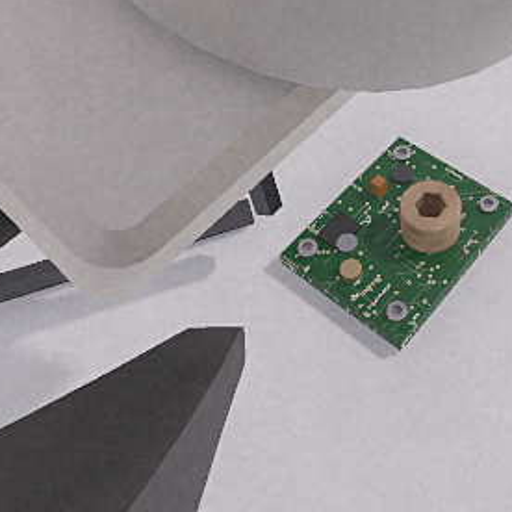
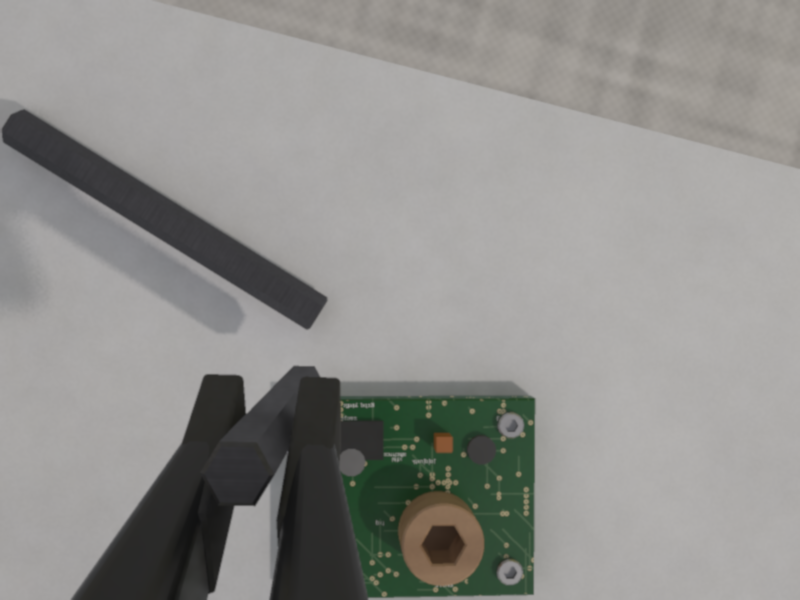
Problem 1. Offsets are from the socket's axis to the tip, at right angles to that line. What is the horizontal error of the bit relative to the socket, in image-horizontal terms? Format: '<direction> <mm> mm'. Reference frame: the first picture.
left 42.0 mm
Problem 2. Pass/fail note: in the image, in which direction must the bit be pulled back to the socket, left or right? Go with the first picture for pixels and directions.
Right
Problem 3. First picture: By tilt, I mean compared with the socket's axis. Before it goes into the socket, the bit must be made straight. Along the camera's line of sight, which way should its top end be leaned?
Away from the camera
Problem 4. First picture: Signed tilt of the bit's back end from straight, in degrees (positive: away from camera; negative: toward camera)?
-3.3°
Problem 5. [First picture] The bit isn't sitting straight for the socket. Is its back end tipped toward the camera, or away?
Toward
